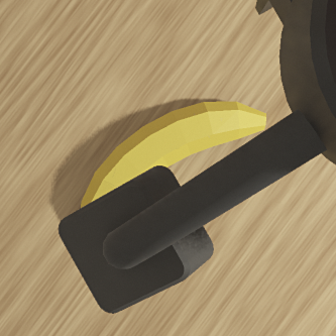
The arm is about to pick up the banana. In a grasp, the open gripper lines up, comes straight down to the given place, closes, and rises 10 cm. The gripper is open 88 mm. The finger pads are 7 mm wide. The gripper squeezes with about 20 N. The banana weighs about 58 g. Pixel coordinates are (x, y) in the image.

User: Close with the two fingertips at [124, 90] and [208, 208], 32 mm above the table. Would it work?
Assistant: No
